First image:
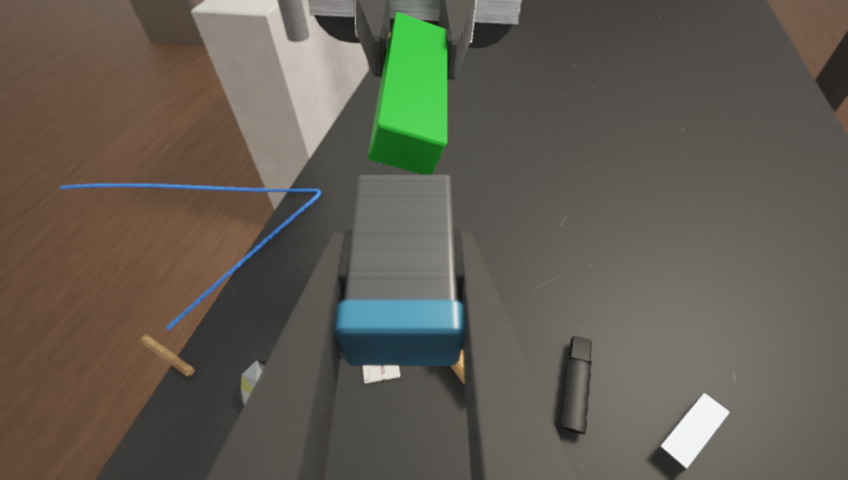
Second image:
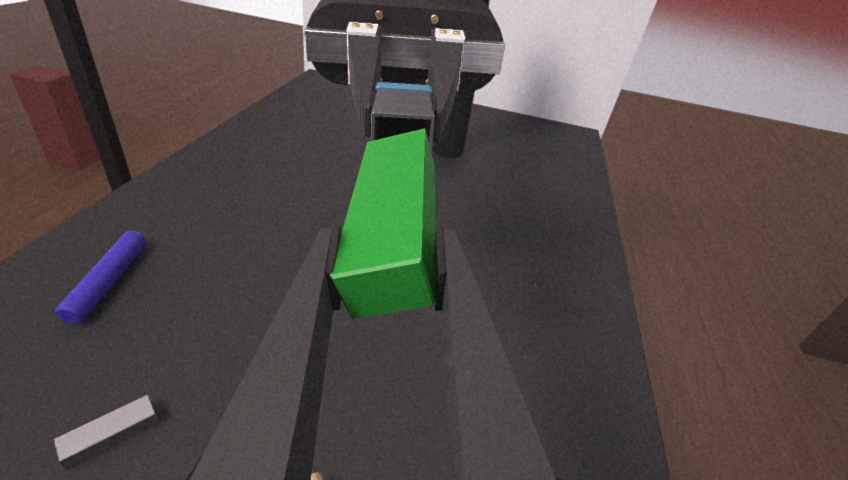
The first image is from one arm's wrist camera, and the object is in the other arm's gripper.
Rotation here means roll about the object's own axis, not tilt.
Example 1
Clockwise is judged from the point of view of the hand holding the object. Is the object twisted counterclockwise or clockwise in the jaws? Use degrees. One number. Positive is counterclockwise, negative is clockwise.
16
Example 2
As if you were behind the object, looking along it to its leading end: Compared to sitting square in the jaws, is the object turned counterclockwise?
Yes
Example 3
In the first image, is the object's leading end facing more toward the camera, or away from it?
Toward
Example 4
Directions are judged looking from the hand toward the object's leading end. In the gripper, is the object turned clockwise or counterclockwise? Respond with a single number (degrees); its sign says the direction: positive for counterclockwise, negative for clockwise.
16
